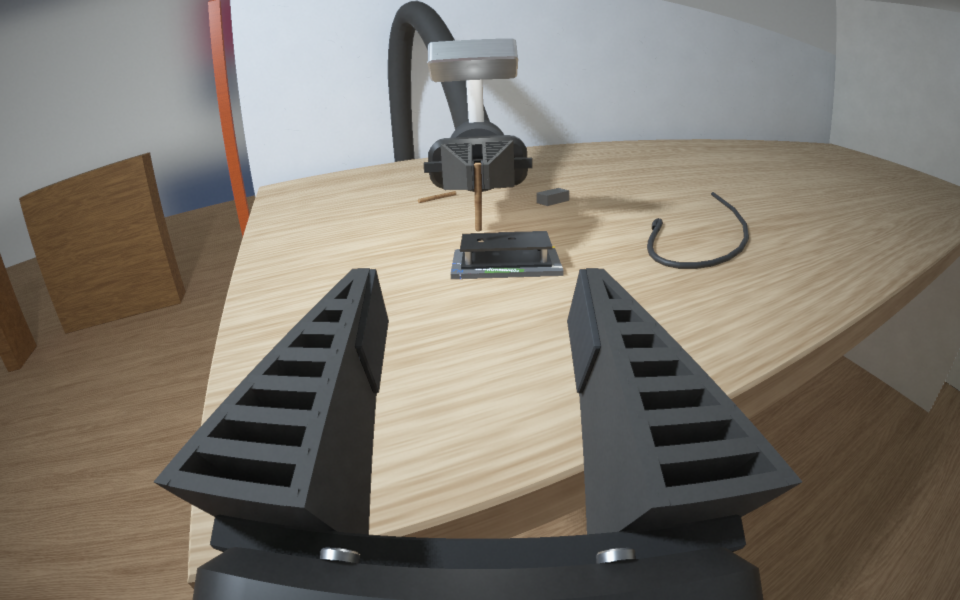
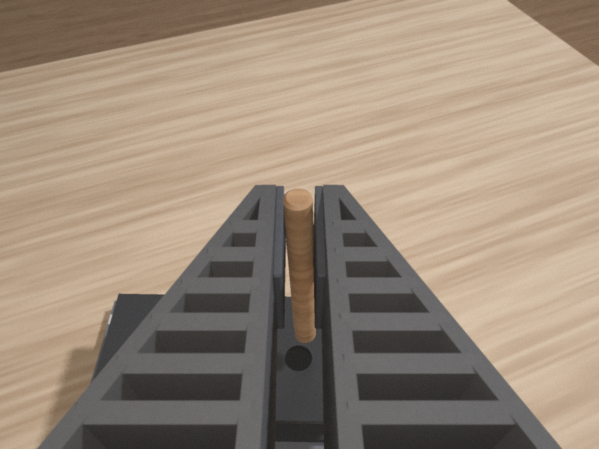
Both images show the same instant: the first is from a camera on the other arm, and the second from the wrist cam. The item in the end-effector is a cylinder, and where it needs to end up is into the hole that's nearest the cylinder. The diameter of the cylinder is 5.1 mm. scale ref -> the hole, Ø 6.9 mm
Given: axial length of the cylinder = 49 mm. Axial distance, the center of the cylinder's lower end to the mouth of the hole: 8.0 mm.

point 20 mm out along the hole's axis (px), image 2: (298, 317)
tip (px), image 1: (478, 230)
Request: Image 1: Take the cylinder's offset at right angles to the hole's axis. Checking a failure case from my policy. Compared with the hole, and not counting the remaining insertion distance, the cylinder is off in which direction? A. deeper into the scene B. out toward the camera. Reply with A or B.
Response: B
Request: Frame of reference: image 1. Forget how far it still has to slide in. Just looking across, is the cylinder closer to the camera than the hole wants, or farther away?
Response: closer
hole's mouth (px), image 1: (481, 239)
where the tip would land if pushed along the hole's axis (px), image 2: (304, 349)
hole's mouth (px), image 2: (298, 358)
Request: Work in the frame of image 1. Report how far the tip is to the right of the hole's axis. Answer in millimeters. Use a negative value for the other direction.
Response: -1.7
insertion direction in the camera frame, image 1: [0.05, 0.88, 0.47]
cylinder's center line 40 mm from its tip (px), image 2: (299, 229)
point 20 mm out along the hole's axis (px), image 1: (480, 213)
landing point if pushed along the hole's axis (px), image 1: (479, 240)
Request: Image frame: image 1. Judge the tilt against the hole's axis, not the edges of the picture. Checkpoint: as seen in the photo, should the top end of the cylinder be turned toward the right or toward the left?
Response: left
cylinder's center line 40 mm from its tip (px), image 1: (478, 175)
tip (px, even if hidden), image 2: (305, 334)
